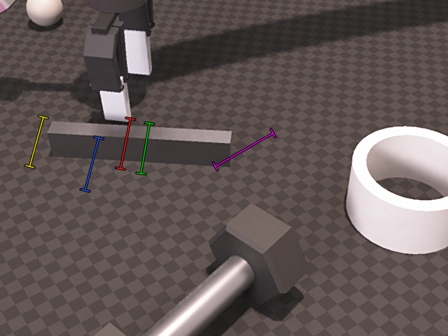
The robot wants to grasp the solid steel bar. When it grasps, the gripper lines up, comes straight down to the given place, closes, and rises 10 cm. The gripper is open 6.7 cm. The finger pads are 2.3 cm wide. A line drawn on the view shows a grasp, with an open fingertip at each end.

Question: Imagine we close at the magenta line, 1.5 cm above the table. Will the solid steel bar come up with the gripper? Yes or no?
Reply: No
